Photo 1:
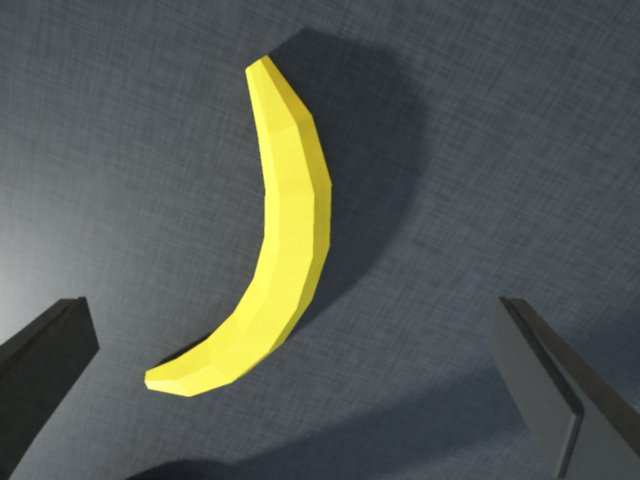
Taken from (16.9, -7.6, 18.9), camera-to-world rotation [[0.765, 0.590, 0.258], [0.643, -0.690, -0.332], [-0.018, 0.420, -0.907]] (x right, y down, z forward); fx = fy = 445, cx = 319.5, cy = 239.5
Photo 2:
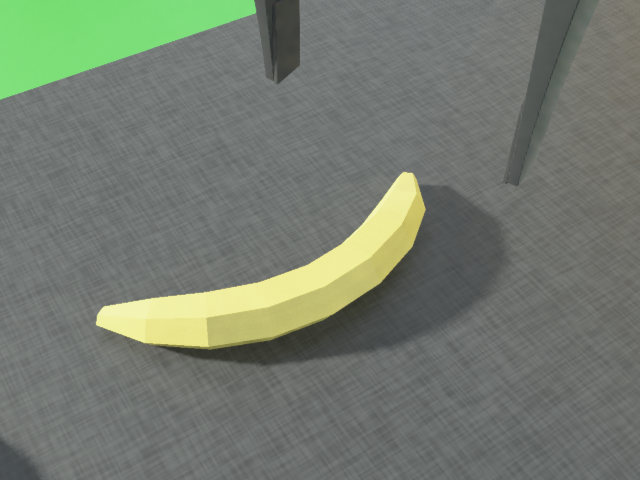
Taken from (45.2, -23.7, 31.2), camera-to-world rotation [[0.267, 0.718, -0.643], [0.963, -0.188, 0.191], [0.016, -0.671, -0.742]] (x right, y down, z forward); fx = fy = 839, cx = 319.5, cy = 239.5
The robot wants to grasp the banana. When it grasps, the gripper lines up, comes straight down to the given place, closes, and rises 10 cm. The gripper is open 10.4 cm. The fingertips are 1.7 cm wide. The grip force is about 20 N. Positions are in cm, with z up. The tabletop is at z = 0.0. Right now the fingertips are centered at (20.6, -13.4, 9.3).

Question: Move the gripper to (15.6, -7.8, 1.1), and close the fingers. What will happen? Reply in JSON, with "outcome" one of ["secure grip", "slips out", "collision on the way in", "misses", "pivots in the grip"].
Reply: {"outcome": "misses"}
